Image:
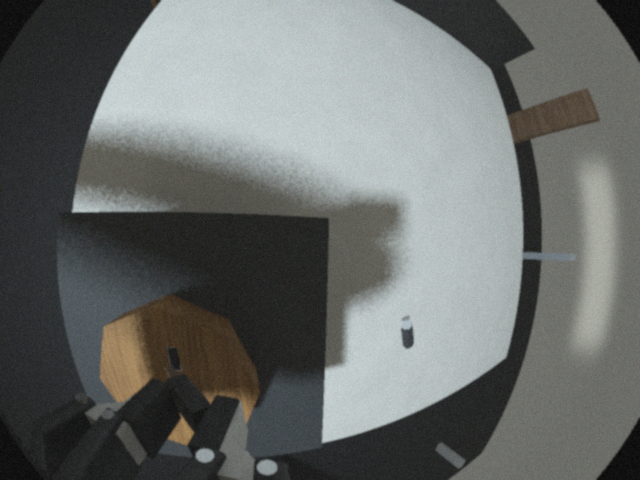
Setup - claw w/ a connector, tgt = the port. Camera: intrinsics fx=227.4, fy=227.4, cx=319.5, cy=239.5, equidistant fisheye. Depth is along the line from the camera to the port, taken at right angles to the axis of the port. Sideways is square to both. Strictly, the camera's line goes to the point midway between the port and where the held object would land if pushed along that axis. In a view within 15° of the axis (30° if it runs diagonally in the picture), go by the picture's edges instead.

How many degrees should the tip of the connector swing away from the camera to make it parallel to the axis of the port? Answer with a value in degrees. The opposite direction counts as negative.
-22
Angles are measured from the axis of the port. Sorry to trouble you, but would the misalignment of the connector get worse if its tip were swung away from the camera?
Yes
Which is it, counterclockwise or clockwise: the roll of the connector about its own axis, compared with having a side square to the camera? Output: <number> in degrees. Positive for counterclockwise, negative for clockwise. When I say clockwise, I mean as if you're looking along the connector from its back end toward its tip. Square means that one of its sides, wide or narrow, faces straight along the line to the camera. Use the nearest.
-18
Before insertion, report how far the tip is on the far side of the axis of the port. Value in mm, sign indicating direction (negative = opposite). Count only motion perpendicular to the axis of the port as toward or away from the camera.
4.3
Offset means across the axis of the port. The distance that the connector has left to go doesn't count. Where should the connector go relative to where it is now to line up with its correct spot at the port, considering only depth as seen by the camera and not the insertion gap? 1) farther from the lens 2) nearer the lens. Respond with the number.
2
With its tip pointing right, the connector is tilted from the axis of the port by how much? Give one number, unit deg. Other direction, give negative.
-25
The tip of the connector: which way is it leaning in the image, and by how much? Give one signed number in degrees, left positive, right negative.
25°
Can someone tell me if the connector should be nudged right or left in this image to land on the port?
It should be nudged left.
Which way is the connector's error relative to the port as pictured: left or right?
Right
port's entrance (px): x=174, y=359
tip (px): x=171, y=377
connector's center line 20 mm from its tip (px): x=186, y=398
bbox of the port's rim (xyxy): [167, 347, 181, 370]
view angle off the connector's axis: 29°
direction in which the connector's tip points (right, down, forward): [-0.79, 0.07, 0.62]
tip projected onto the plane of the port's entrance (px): x=175, y=367
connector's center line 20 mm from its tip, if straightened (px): x=160, y=403
